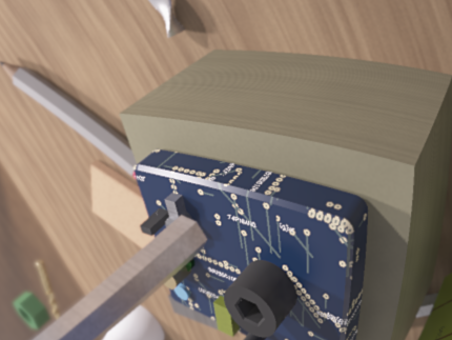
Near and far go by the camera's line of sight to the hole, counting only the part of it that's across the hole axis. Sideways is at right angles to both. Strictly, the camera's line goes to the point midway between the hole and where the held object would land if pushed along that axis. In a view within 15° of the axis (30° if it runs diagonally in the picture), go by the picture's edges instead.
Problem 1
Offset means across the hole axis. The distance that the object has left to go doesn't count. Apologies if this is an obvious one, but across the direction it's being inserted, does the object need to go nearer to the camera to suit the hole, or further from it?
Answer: further
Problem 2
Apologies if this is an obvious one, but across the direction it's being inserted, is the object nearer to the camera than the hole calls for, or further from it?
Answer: nearer
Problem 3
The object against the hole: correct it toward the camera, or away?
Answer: away
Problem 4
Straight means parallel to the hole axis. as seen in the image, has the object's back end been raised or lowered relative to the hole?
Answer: it's been raised.
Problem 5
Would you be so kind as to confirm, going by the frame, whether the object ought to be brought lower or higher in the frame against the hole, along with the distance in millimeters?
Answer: Lower, 17.6 mm
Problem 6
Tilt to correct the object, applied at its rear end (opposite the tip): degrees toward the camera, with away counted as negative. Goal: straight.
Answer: 6°
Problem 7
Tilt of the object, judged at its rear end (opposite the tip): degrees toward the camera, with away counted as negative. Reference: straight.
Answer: -6°
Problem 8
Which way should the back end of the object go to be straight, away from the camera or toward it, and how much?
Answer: Toward the camera, 6 degrees.
